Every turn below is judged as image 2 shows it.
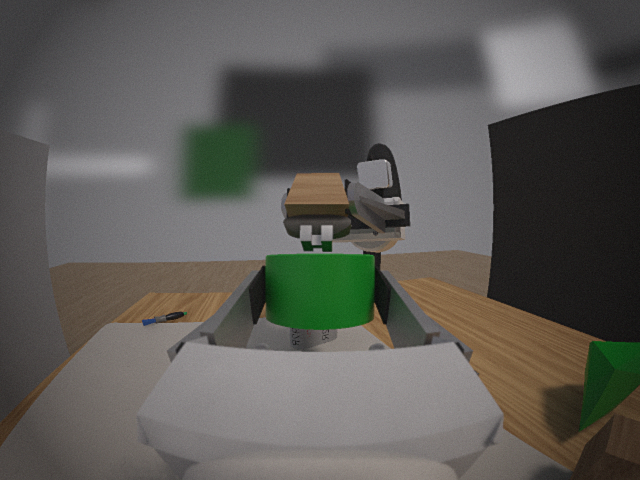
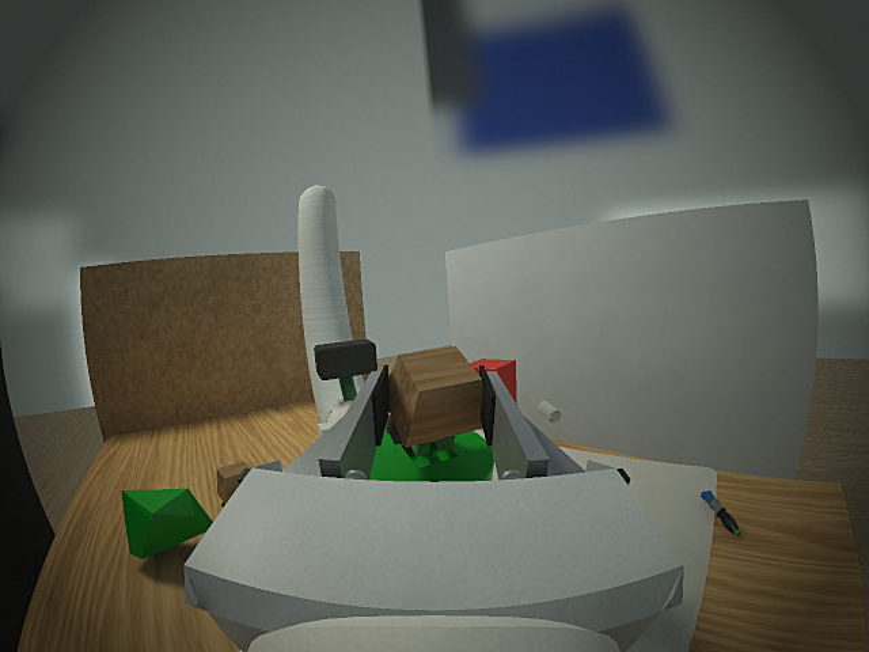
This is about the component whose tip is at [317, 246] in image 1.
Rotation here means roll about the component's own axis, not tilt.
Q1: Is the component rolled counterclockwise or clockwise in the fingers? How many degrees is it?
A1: 23° counterclockwise
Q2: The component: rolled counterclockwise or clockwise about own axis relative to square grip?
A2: Counterclockwise
